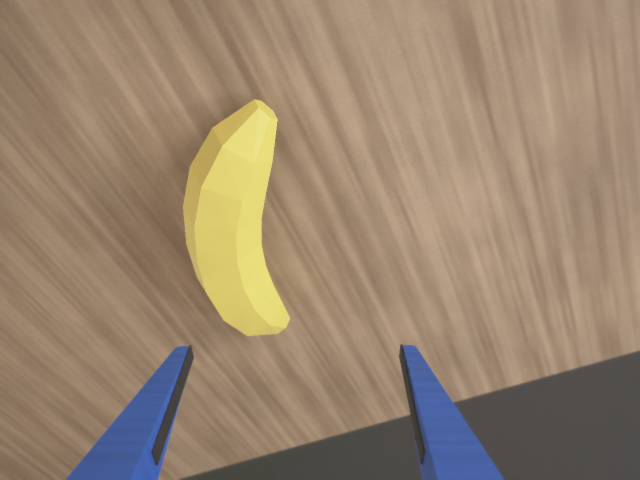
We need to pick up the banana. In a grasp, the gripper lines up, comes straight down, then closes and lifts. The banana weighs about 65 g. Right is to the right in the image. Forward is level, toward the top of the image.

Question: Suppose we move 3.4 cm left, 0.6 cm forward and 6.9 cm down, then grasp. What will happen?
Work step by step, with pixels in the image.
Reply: Open fingertips: (156, 232) and (305, 231)
Their height above the table: 0.8 cm
Way in: clear.
The fingers overlap it by 2.1 cm from their tips.
Width at the pads: 3.3 cm
Once gripped, the pads press on it head-on.
Weight: about 65 g
Center of mass: (235, 242), 0.5 cm horizontally from the middle of where it's gripped
The pads can hold that.
Answer: It's held firmly, and lifts cleanly.

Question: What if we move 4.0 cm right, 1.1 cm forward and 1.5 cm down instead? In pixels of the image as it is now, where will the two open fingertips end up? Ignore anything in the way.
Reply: (312, 297) and (511, 296)

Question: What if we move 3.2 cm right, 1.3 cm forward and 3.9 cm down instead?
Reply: (293, 253) and (469, 252)

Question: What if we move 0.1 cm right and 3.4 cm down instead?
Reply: (216, 288) and (389, 286)

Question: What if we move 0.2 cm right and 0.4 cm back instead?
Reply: (200, 358) and (404, 357)

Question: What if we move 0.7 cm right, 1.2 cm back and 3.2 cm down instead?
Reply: (233, 315) and (401, 313)

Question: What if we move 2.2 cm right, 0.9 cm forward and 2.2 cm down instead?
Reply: (264, 288) and (453, 287)

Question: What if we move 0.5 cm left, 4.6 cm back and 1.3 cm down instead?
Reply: (204, 408) and (371, 407)

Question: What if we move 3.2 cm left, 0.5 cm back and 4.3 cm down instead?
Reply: (145, 284) and (308, 283)
